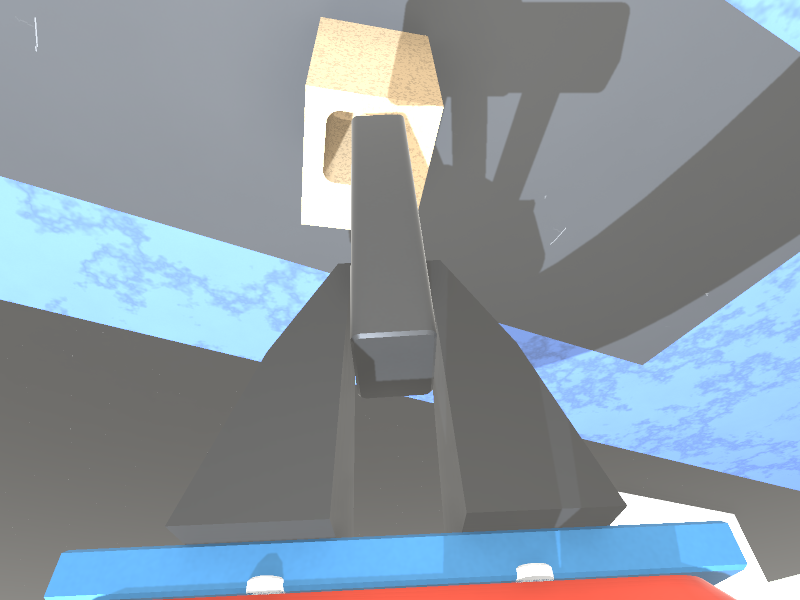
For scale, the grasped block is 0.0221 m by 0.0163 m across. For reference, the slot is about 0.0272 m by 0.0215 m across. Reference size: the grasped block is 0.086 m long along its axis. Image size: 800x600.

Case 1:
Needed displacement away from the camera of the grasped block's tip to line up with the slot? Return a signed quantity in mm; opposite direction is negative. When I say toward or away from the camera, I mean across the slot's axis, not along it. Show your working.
Tip at [379, 147], slot at [356, 151]
Gap along the axis ≈ 8.8 mm
Pushed straight in, it lands at [378, 133]
Its miss has a component of 18.9 px toward the camera
Scale that way ≈ 2.71 px/mm
Offset = 18.9 / 2.71 = 7.0 mm
=> +7.0
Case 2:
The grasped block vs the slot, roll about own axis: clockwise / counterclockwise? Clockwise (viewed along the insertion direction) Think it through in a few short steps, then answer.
Across its tip, its midline runs from [355, 148] to [402, 146]
Matched to the slot, that would run from [355, 144] to [402, 149]
So it's rolled about 11° counterclockwise
=> counterclockwise
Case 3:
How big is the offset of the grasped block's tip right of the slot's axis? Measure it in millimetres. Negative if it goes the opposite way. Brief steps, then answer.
Tip at [379, 147], slot at [356, 151]
Gap along the axis ≈ 8.8 mm
Pushed straight in, it lands at [378, 133]
Its miss has a component of 22.6 px right
Scale that way ≈ 2.95 px/mm
Offset = 22.6 / 2.95 = 7.7 mm
=> +7.7
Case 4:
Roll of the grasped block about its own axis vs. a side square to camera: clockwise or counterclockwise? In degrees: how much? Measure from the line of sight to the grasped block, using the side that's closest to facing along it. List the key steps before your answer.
Across its tip, its midline runs from [355, 148] to [402, 146]
Square to the camera, that would run from [355, 148] to [402, 145]
So it's rolled about 1° clockwise
=> clockwise, 1°
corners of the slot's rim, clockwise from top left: [327, 108], [393, 118], [381, 188], [322, 181]
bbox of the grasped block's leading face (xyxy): [353, 115, 402, 176]
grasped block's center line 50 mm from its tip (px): [386, 249]
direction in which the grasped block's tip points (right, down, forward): [-0.07, -0.73, 0.68]
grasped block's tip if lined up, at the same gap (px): [355, 165]
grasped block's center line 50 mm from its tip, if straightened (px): [381, 249]
